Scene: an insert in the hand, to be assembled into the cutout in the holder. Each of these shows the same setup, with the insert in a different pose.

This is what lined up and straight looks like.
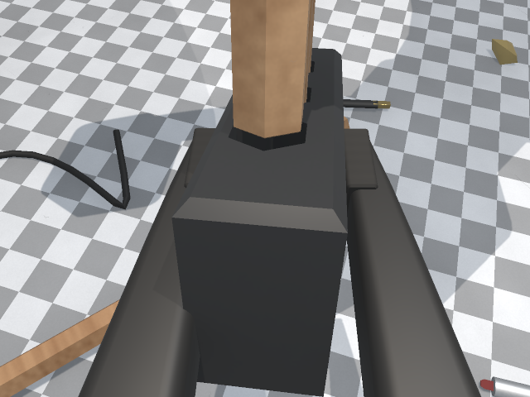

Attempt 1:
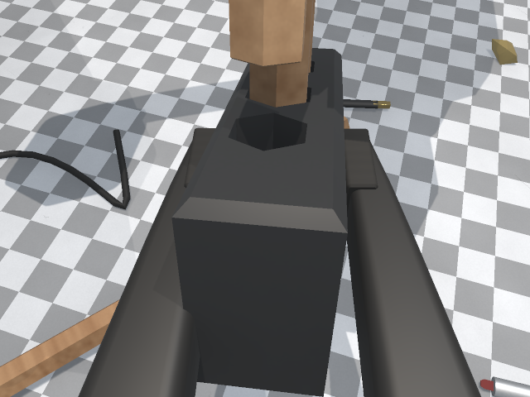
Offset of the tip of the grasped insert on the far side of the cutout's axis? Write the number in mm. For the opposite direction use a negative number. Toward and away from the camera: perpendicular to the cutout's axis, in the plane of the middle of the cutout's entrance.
2
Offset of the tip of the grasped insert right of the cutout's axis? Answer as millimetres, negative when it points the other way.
0

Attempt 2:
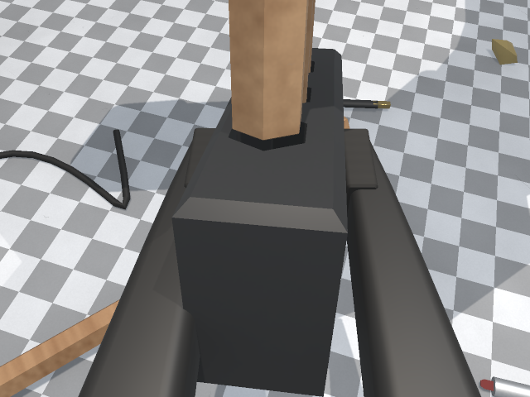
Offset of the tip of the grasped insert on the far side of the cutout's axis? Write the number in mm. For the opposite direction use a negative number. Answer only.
0
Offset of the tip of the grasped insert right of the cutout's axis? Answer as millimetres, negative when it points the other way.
0

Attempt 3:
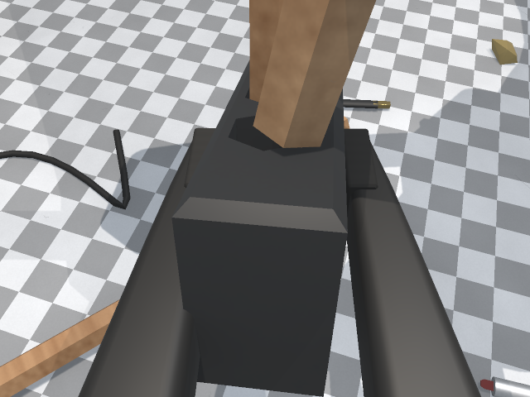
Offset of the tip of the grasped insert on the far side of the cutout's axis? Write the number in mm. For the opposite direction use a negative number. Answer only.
-4
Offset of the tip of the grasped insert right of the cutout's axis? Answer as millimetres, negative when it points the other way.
4

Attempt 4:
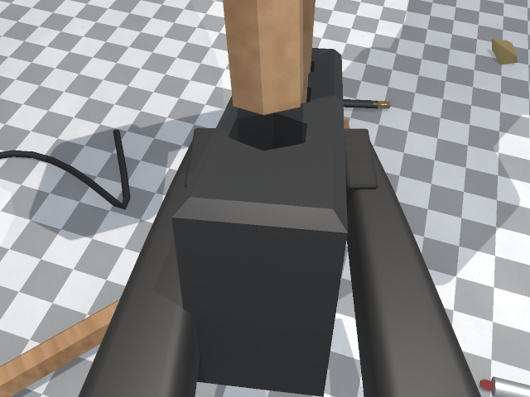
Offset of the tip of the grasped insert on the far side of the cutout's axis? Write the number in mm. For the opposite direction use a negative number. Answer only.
2
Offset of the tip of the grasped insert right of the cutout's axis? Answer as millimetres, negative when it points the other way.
0

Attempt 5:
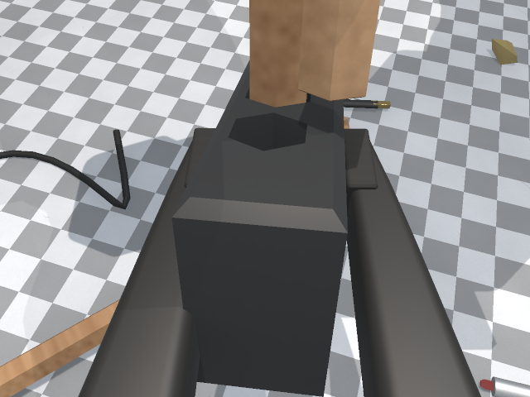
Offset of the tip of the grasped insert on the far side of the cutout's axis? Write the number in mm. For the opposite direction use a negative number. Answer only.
4
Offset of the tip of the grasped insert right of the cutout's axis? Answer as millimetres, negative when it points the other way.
12

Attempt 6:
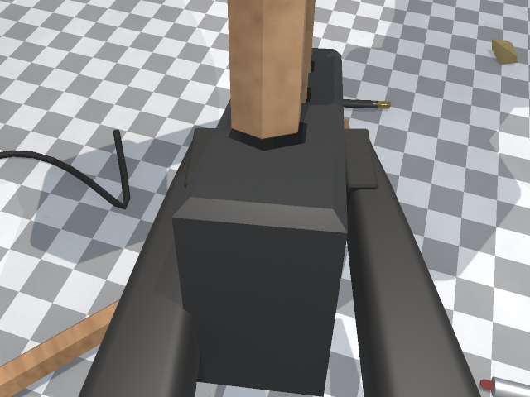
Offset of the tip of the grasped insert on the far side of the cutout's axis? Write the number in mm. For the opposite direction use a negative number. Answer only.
1
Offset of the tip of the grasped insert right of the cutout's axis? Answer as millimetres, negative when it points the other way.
0

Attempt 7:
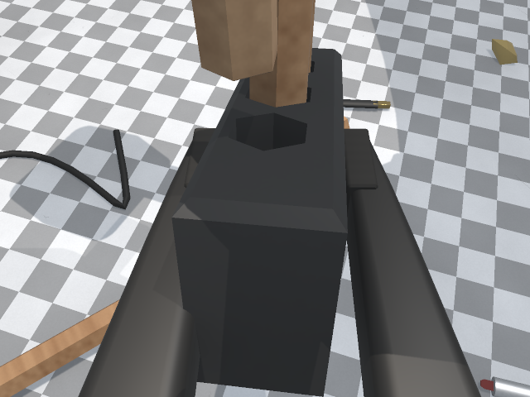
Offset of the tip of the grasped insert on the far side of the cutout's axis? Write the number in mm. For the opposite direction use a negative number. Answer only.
1
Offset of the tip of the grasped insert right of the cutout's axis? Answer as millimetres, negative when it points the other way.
-5
